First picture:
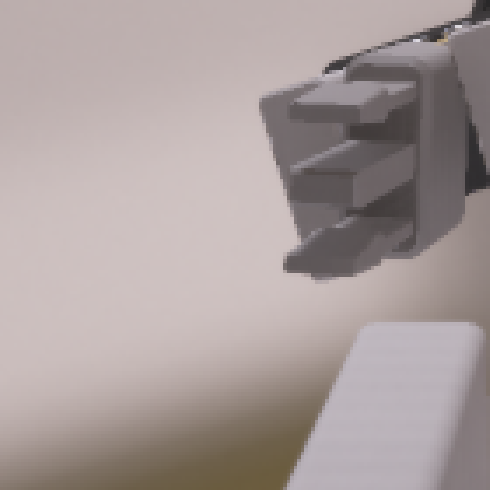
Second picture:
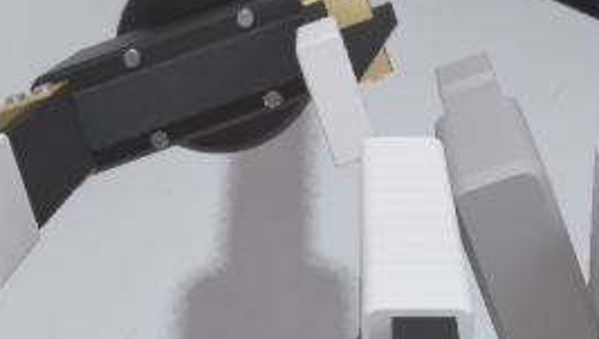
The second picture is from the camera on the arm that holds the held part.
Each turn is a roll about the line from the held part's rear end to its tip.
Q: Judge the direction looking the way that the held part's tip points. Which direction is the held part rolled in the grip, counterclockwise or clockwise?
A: Counterclockwise

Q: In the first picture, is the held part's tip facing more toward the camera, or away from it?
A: Toward

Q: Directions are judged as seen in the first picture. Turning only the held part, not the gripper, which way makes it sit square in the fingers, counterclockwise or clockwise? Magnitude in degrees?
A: Counterclockwise, 20°

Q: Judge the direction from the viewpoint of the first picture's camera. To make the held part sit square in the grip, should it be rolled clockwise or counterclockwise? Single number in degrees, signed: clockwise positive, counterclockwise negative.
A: -20
